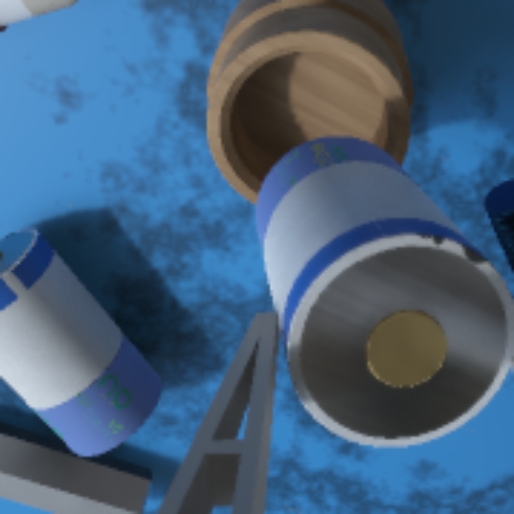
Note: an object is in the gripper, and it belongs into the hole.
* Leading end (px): (334, 213)
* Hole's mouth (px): (308, 131)
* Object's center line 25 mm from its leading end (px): (357, 255)
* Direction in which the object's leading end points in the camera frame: [-0.16, -0.33, 0.93]
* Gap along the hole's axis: 13.1 mm
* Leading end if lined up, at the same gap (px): (307, 158)
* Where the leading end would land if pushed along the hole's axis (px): (334, 184)

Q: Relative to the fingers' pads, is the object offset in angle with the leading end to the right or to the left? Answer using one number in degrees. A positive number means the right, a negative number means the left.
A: -10

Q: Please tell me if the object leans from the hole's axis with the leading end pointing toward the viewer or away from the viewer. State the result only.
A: Away

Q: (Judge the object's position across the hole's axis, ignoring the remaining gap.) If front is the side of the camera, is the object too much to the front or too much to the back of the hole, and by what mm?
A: Too much to the back, 12.5 mm.

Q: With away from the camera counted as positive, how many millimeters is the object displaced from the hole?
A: 12.5 mm
